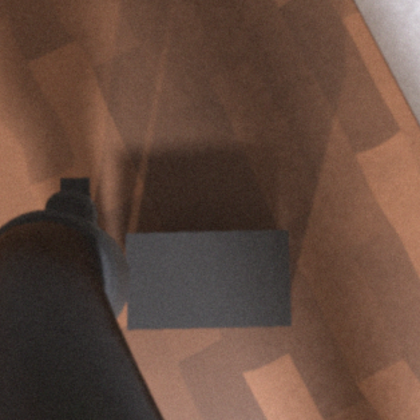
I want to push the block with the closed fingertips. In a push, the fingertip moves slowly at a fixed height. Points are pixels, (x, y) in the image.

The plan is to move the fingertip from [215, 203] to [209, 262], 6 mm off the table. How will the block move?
It slides along with almost no turn.
